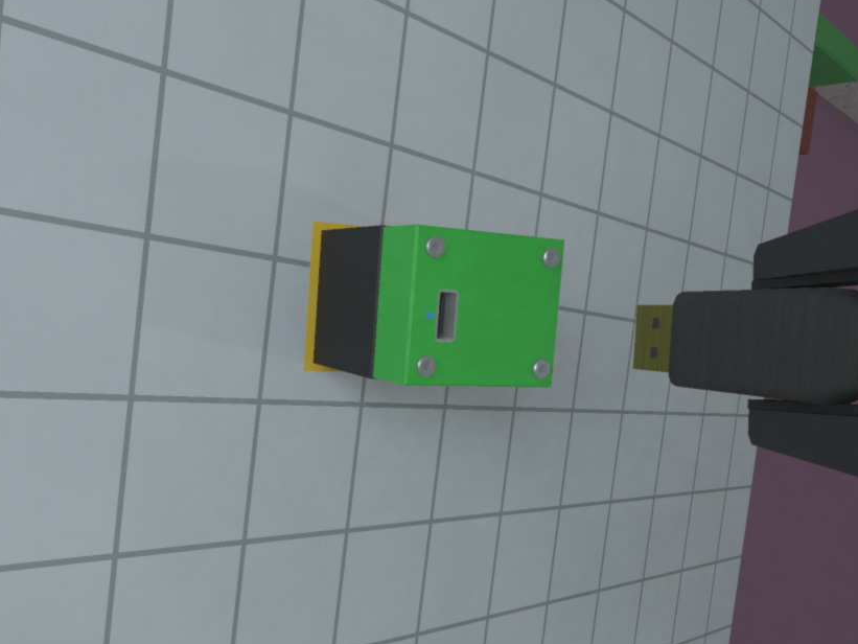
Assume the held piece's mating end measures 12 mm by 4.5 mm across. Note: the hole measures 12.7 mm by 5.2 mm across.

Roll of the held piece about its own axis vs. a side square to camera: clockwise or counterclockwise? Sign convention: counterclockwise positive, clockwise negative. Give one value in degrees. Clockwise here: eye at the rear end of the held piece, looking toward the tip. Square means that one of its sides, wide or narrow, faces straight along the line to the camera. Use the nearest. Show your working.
Across its tip, its midline runs from (641, 369) to (646, 305)
Square to the camera, that would run from (641, 369) to (646, 305)
So it's rolled about 0°
=> 0
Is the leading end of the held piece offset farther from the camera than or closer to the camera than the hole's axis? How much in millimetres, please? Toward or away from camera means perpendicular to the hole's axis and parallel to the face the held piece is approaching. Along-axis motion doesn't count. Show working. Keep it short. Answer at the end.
Tip at (644, 337), hole at (446, 315)
Gap along the axis ≈ 73.4 mm
Pushed straight in, it lands at (437, 315)
Its miss has a component of 8.6 px closer to the camera
Scale that way ≈ 3.19 px/mm
Offset = 8.6 / 3.19 = 2.7 mm
=> Closer, 2.7 mm
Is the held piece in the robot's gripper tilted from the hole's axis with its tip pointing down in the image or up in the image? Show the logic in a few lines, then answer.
Tip at (644, 337)
30 mm back along its center line: (774, 343)
If it were straight, that would be at (788, 352)
The difference has a component of 7.6 px up in the image
At about 6.47 px/mm, that's 7.6 / 6.47 = 1.2 mm
Its rear end leans asin(1.2 / 30) = 2° that way, so its tip points down in the image
=> Down
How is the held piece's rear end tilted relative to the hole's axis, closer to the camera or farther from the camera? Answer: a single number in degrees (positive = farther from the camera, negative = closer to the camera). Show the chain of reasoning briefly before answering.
If it were straight, the held piece would be seen about 45° from end-on
It's seen about 39° from end-on
Its rear end leans 45 - 39 = 6° closer to the camera, so its tip points farther from the camera
=> -6
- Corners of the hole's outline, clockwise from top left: (440, 291), (456, 292), (452, 339), (436, 339)
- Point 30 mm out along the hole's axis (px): (514, 323)
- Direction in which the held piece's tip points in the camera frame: [-0.31, -0.07, 0.95]
